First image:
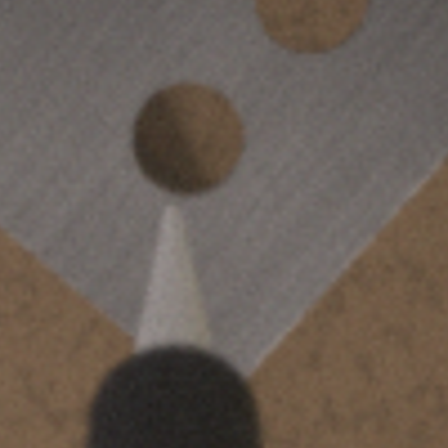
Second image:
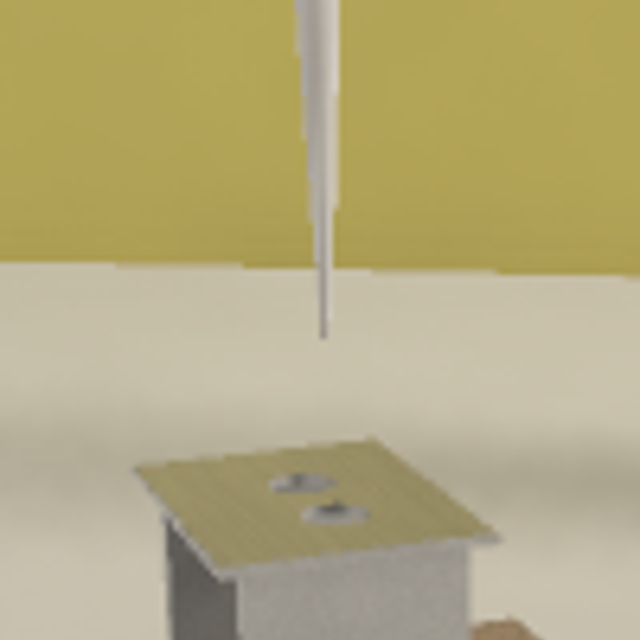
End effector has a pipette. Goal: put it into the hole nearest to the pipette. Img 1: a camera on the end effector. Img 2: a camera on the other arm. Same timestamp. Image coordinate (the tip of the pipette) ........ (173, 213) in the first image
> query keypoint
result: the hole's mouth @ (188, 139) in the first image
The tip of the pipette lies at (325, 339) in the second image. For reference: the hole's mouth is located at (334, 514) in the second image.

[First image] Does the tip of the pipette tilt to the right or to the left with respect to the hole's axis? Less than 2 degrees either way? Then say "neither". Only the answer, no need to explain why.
neither
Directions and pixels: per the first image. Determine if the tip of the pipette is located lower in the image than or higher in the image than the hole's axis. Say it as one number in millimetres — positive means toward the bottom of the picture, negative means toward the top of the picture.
0.1
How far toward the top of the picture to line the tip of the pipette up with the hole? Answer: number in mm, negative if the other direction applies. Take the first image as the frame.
0.1
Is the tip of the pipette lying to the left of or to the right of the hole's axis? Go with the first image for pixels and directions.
Left
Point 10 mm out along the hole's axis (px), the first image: (188, 167)
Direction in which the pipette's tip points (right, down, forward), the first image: [0.01, -0.47, 0.88]
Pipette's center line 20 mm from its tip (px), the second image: (322, 182)
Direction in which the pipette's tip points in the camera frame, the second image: [0.04, 0.92, 0.38]
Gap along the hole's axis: 24.0 mm
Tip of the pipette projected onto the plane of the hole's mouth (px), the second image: (330, 517)
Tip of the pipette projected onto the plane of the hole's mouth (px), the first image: (172, 141)
